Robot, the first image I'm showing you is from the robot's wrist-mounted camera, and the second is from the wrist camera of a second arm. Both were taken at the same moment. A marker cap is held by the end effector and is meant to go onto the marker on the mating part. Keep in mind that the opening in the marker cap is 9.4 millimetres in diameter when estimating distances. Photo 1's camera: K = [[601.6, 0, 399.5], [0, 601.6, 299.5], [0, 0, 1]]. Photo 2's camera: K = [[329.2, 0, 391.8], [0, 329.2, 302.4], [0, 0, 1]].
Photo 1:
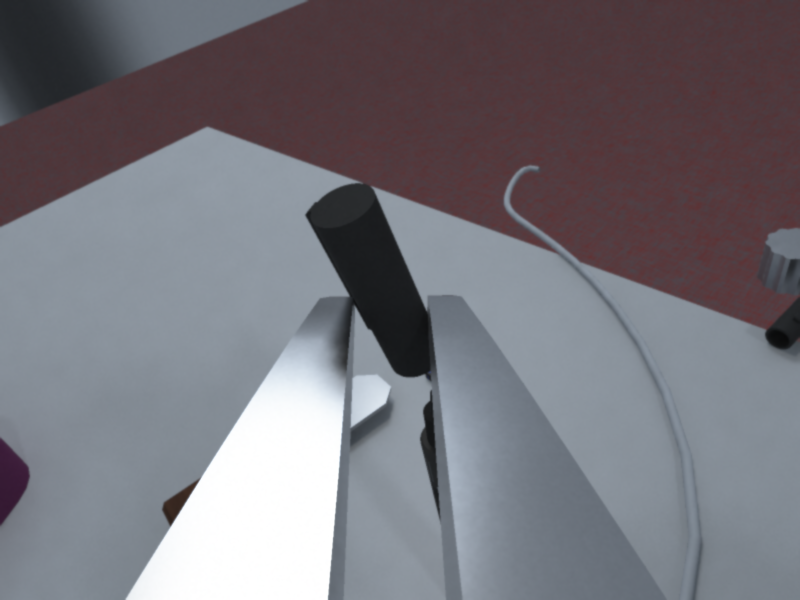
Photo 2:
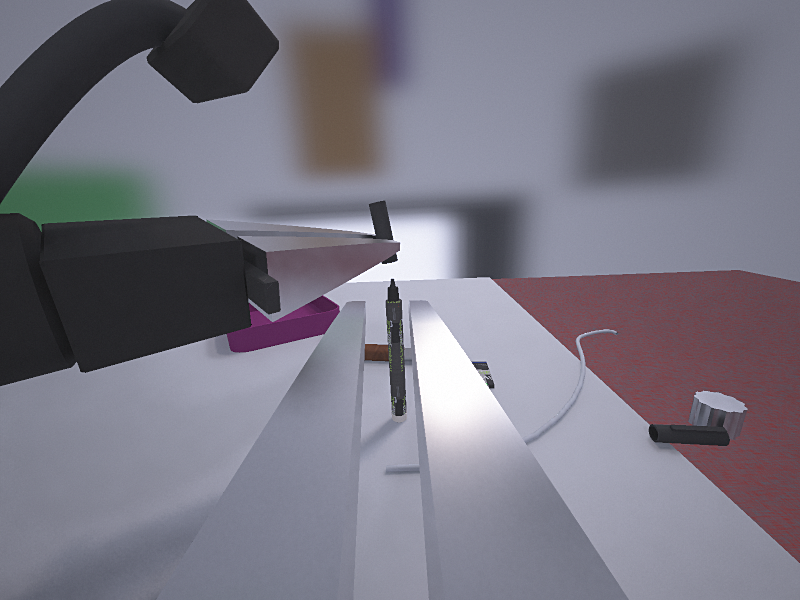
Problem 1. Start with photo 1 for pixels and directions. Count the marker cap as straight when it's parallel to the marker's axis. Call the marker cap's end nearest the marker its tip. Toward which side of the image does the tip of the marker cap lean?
Right
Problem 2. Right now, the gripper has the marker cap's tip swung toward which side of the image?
Right
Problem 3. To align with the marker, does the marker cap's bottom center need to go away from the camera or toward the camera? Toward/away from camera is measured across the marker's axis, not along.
Toward
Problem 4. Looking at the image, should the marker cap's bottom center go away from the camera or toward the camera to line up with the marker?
Toward
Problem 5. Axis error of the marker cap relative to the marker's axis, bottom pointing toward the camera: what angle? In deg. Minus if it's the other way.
-4
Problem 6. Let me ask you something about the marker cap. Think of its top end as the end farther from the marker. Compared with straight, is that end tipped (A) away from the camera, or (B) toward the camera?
B
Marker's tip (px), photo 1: (435, 392)
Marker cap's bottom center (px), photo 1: (416, 356)
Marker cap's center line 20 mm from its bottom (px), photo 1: (385, 292)
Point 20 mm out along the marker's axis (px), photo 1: (422, 327)
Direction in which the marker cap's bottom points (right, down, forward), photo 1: [0.32, 0.67, 0.67]
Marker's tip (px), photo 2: (392, 278)
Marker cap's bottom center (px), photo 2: (389, 262)
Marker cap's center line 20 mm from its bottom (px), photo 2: (383, 234)
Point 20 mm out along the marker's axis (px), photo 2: (391, 250)
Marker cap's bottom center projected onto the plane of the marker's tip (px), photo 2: (390, 278)
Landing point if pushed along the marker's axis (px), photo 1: (424, 391)
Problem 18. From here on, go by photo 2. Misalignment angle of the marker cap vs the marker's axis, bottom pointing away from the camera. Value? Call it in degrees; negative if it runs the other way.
-3
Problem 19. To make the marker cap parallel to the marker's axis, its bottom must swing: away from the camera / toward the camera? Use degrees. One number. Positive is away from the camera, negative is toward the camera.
3
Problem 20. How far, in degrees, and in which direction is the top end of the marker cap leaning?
9° to the left
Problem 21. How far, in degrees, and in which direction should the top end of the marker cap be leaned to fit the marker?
9° to the right
